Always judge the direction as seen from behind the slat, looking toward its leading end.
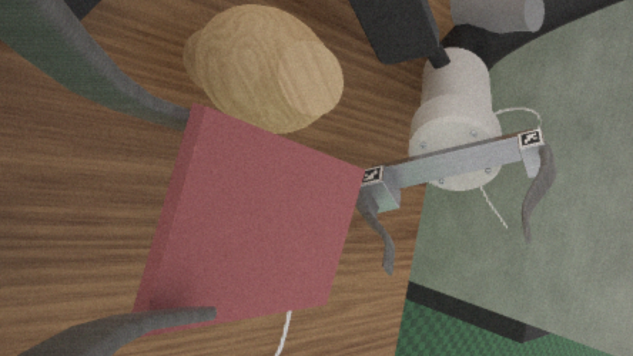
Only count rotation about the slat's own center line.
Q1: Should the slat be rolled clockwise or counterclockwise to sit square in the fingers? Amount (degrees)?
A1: counterclockwise, 16 deg
